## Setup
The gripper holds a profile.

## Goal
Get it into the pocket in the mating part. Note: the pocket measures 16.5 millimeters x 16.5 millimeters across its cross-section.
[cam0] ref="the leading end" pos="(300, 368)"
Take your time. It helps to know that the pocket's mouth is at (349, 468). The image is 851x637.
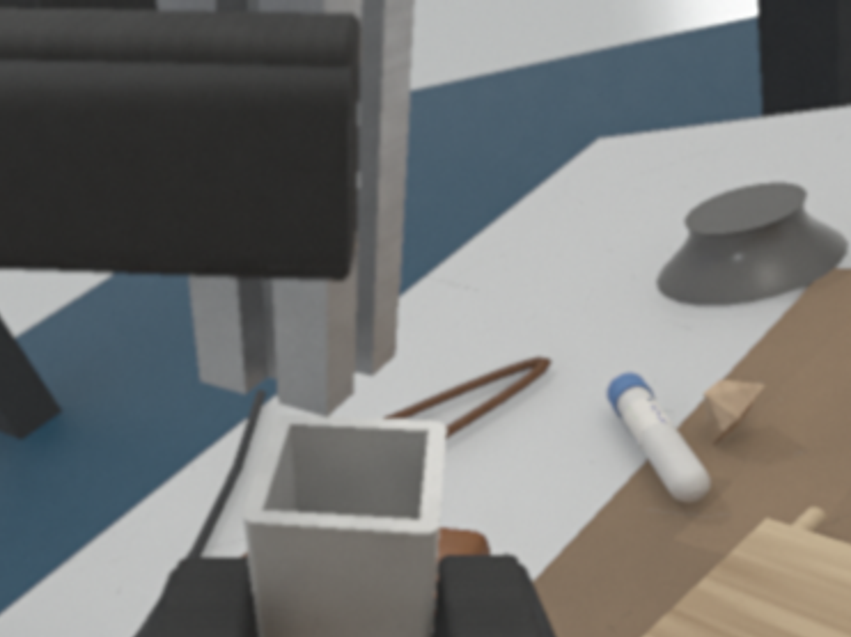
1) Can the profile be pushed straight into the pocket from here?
Not yet. Tilt the profile's tail end 2.1° left and 2.0° closer to the camera, pivoting on its leading end. Roll it 21.4° counterclockwise, as seen from its tail end. Shift the profile 4.8 mm right and 3.8 mm closer to the camera. Then slide it straight in.
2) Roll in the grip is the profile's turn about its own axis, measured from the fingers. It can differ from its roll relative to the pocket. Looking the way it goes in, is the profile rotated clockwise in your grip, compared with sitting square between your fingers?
Yes
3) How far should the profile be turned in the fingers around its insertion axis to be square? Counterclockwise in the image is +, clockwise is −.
24.6°
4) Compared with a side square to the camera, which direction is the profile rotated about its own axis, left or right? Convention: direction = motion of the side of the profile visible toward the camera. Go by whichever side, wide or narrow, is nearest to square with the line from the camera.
Left
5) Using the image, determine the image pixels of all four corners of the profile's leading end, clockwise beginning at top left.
(200, 380), (278, 326), (395, 355), (327, 417)
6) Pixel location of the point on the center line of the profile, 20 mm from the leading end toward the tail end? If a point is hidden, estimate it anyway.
(295, 165)
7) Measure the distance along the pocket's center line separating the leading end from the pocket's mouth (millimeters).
10.6
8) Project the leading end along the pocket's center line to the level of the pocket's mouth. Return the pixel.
(306, 450)
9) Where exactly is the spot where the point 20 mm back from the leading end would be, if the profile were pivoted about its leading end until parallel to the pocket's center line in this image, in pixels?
(286, 168)
